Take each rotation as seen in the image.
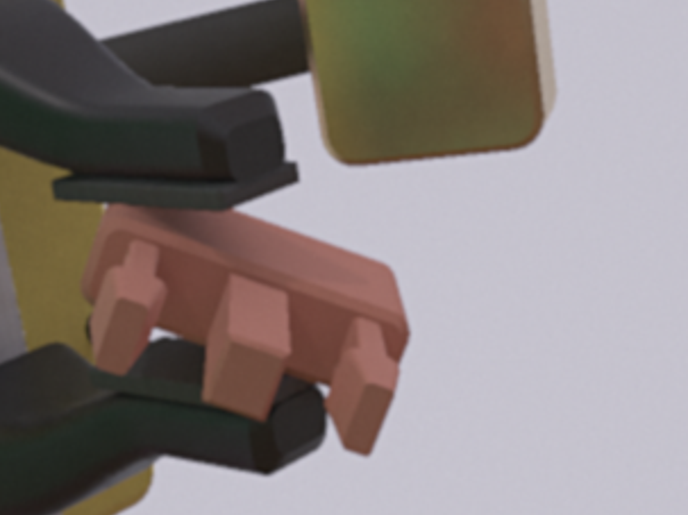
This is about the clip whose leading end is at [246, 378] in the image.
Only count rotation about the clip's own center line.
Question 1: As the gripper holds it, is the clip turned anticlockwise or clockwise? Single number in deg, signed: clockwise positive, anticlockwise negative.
+29
